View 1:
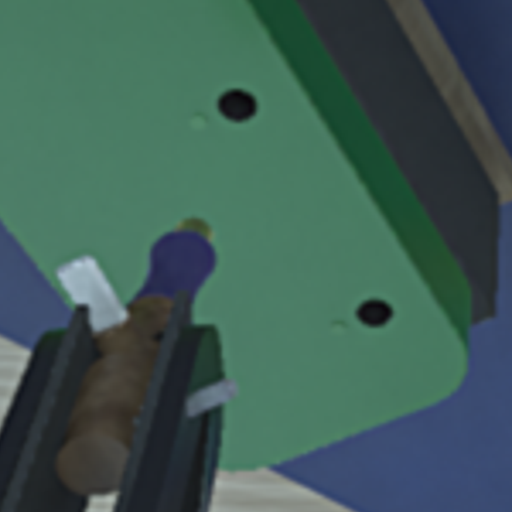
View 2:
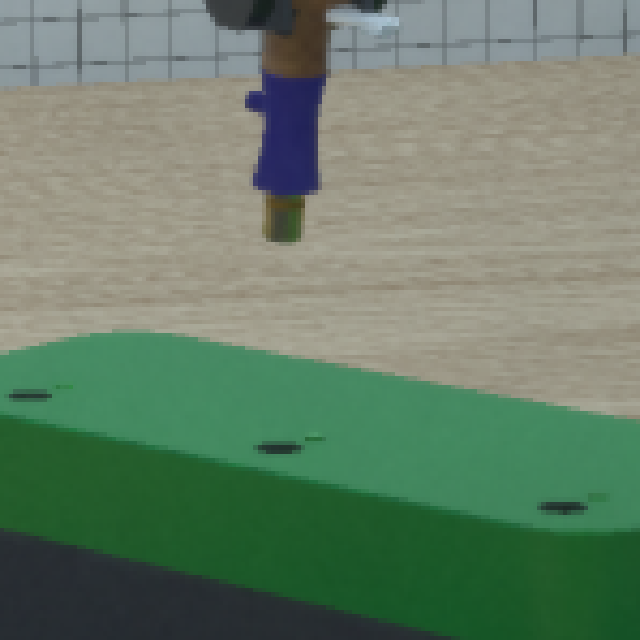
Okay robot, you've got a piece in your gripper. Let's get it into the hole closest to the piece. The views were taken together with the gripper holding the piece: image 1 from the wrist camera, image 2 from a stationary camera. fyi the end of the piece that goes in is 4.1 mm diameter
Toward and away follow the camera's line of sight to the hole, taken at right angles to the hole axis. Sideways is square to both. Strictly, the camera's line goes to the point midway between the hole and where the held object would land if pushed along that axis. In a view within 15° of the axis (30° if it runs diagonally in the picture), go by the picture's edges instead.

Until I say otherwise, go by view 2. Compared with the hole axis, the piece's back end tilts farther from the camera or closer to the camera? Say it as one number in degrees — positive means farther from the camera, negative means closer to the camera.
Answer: -8
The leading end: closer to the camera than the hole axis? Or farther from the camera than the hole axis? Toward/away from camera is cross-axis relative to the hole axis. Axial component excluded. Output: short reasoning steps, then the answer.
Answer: View 2: leading end at (282,238), hole at (279,448)
View 1: leading end at (194,231), hole at (237,105)
Let g be the gap along the axis, d the offset away from view 2's camera, and s the offset to the right in view 2
s ≈ 0.3 mm
In view 2 it looks 21.6 mm out along the axis: 0.97 g + 0.23 d = 21.6
In view 1 it looks 14.3 mm out along the axis: 0.58 g + 0.81 d - 0.08 s = 14.3
Solving: g = 21.8 mm, d = 2.1 mm
=> Farther
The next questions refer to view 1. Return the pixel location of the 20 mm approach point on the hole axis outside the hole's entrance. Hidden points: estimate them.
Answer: (206,207)
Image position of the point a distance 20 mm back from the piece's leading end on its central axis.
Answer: (151,333)
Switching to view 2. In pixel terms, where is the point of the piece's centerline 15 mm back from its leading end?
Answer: (292,99)
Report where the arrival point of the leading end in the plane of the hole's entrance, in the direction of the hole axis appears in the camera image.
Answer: (282,443)
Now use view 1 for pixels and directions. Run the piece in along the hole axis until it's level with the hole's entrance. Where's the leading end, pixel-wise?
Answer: (229,118)
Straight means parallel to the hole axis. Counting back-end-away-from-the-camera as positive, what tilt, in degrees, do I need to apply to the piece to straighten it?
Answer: 9 degrees
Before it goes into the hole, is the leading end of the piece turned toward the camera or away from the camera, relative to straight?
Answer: away
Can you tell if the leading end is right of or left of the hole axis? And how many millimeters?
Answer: 0.5 mm left
